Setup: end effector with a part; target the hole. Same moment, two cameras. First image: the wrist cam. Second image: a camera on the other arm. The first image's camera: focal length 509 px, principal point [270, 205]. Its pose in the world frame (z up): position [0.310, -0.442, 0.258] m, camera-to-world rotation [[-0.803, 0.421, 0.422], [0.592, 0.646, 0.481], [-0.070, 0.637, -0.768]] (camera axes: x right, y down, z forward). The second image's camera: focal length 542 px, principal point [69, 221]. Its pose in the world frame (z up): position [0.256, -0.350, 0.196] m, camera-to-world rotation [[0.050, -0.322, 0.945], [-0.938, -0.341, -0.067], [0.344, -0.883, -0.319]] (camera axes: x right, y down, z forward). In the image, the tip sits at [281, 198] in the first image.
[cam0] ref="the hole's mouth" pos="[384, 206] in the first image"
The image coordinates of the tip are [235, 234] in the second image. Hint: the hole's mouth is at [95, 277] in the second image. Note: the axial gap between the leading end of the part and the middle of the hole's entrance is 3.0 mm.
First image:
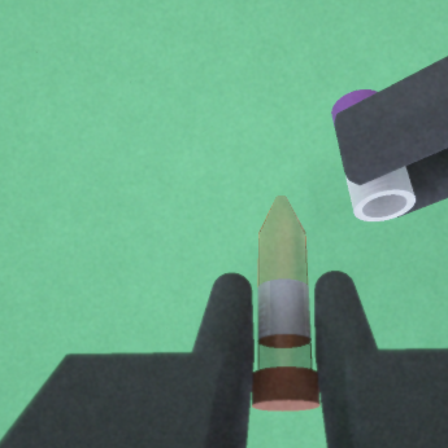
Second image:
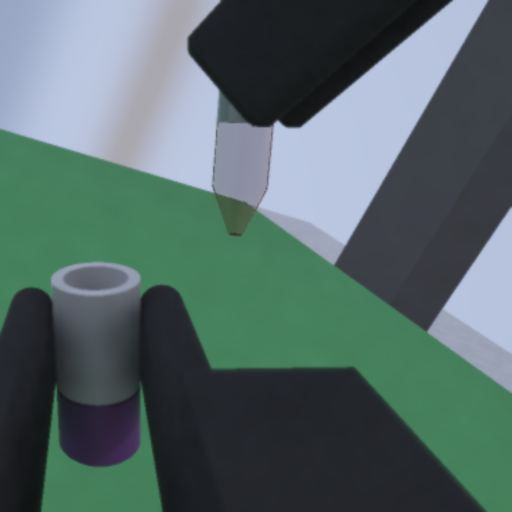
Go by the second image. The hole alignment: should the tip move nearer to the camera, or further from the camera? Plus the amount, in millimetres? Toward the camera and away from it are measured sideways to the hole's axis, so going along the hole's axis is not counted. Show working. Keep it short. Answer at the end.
The second image: tip at [235, 234], hole at [95, 277]
The first image: tip at [281, 198], hole at [384, 206]
Let g be the gap along the axis, d the offset away from the second image's camera, and s the offset to the right in the second image
s ≈ 24.8 mm
In the second image it looks 7.7 mm out along the axis: 0.93 g + 0.36 d - 0.05 s = 7.7
In the first image it looks -21.0 mm across the axis (right is positive): -0.99 d - 0.17 s = -21.0
Solving: g = 3.1 mm, d = 17.0 mm
So: 17.0 mm nearer

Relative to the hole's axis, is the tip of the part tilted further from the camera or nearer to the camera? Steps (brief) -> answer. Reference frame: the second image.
If it were straight, the part would be seen about 73° from end-on
It's seen about 79° from end-on
Its rear end leans 79 - 73 = 6° further from the camera, so its tip points nearer to the camera
So: nearer
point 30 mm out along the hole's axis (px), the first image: [415, 323]
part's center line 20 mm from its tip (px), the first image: [283, 283]
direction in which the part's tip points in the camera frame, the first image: [-0.01, -0.86, 0.50]
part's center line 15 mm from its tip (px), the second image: [242, 156]
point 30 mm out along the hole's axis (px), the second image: [91, 99]
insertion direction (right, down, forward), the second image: [0.04, 0.96, 0.27]
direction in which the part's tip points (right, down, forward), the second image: [-0.03, 0.98, 0.18]
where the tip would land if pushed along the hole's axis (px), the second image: [234, 249]
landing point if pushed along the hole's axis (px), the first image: [279, 186]
